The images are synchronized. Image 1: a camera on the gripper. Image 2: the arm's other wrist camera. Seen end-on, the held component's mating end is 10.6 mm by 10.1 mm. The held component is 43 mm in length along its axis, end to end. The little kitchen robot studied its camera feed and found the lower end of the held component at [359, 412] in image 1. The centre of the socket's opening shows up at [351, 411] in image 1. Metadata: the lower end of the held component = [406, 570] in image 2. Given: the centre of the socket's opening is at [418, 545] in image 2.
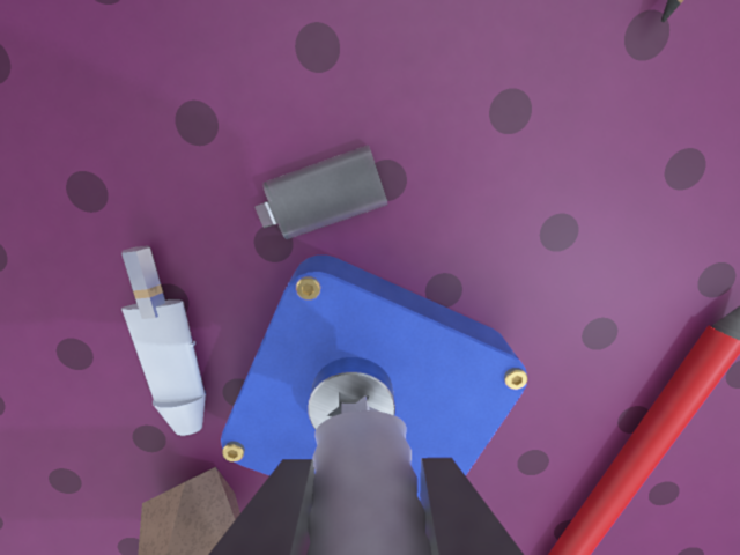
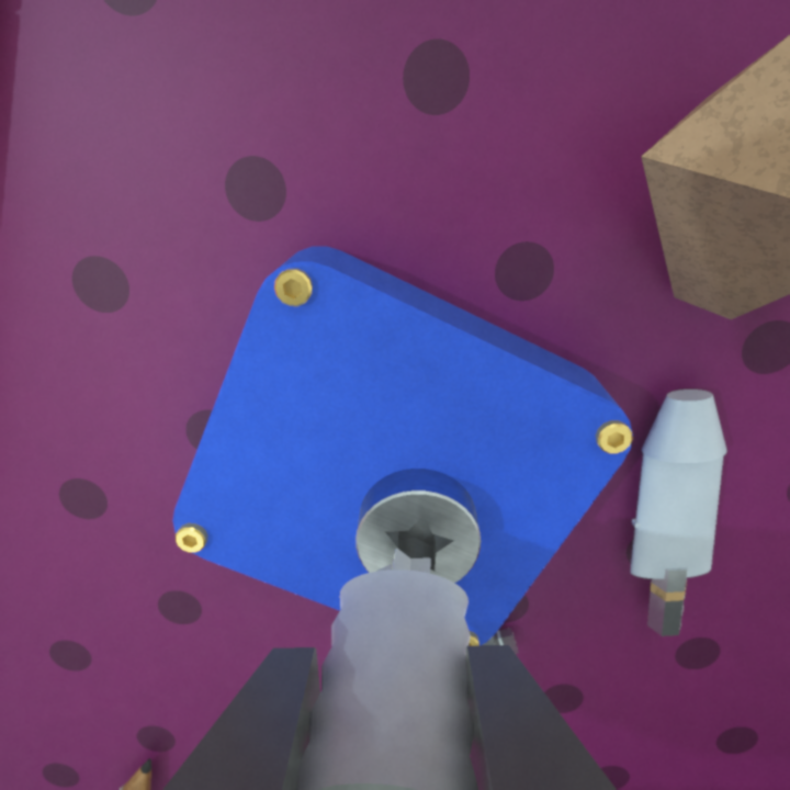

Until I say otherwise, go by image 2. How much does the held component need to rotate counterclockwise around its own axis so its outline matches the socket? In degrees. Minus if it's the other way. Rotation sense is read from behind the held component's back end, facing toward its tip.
-27
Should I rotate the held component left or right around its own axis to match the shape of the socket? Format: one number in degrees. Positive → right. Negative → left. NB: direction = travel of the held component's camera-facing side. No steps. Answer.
27
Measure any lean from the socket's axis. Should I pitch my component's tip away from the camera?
No.
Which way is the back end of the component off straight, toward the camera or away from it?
Toward the camera, by 2°.
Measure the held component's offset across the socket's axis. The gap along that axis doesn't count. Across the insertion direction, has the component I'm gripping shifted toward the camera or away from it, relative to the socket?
It has shifted away from the camera.
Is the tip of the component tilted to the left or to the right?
The tip is tilted to the right.
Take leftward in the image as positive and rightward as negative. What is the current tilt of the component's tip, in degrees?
-3°
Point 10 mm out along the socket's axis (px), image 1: [350, 436]
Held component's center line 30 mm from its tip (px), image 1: [366, 515]
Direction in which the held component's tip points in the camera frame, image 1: [-0.07, -0.34, 0.94]
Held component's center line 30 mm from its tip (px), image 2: [391, 717]
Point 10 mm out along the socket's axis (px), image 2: [418, 582]
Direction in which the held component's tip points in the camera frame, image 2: [0.08, -0.37, 0.93]
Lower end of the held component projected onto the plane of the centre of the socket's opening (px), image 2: [406, 556]
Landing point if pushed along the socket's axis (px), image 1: [359, 402]
